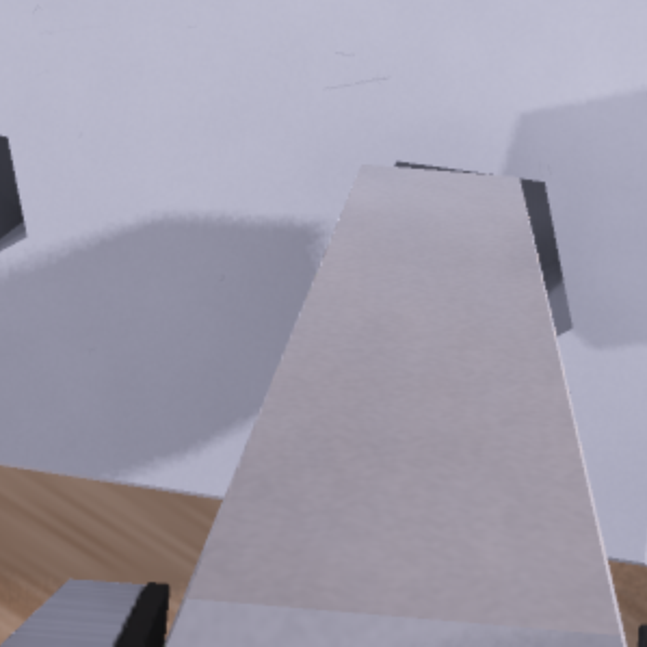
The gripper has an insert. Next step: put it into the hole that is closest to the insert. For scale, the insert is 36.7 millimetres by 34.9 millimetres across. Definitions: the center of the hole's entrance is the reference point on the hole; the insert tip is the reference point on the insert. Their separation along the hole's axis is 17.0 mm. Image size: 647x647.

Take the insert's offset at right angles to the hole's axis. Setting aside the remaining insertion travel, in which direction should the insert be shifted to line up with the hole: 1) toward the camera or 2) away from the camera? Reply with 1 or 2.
2
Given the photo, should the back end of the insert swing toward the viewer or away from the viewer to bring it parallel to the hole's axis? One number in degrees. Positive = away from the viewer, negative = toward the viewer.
+4
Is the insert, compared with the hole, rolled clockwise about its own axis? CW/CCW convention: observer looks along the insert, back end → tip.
no
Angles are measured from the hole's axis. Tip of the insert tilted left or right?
Left
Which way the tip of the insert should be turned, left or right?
It should be turned to the right.
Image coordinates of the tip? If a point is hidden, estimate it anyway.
(431, 280)
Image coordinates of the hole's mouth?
(457, 272)
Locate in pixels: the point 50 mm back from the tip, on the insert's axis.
(418, 432)
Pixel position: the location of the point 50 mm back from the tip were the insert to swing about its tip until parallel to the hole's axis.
(392, 462)
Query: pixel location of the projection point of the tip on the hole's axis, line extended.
(450, 315)
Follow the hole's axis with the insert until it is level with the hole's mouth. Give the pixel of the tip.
(439, 240)
